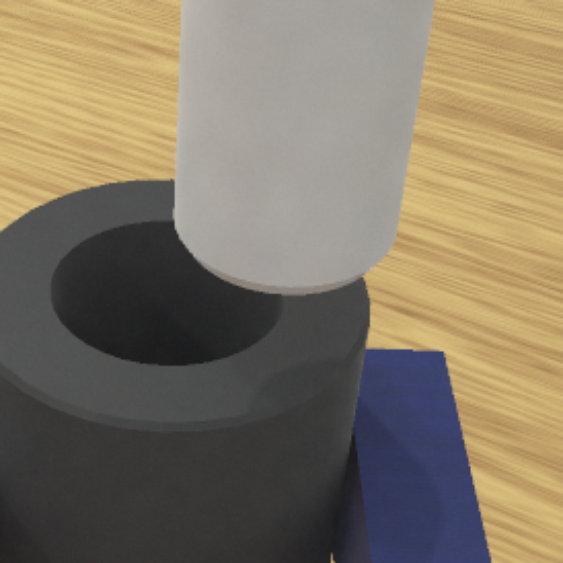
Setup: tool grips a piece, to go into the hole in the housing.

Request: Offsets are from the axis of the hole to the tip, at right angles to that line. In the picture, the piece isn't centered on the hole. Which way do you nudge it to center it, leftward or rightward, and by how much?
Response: Leftward, 6.7 mm
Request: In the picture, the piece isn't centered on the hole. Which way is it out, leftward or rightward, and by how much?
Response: Rightward, 6.7 mm
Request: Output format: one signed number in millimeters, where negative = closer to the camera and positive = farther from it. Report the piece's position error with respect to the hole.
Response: -3.0
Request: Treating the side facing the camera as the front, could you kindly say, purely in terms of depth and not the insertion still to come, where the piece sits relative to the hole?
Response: In front of it
